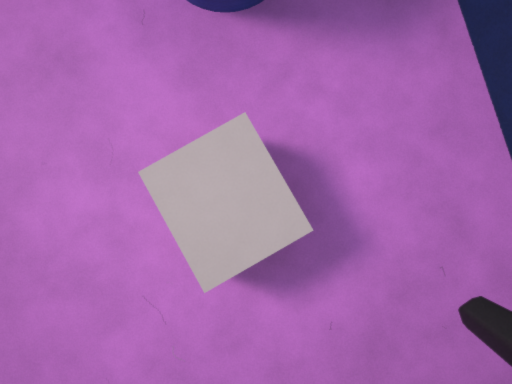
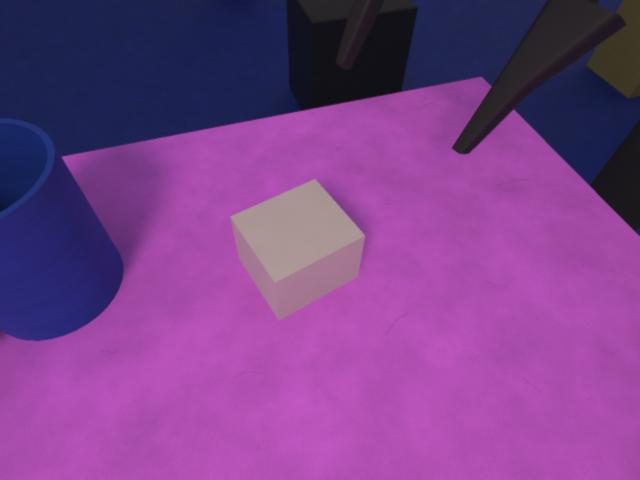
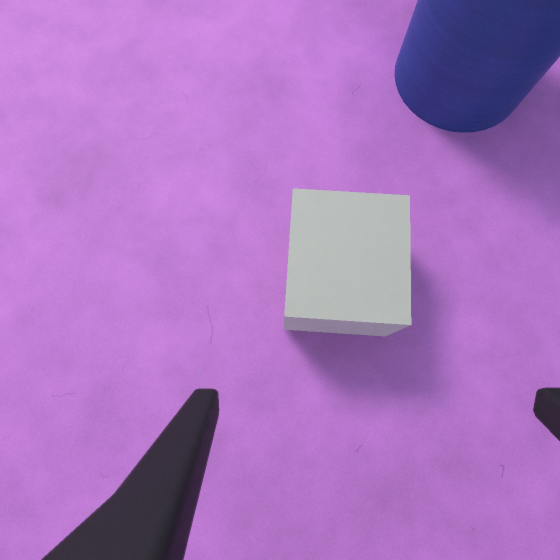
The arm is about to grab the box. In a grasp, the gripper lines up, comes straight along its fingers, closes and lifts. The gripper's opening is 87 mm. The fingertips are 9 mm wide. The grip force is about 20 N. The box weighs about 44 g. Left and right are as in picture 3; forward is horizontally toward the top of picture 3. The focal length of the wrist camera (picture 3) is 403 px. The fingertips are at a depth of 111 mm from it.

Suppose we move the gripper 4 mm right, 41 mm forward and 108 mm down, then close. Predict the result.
It's held firmly, and lifts cleanly.

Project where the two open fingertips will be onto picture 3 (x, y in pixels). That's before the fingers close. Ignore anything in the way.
[258, 316] and [413, 315]
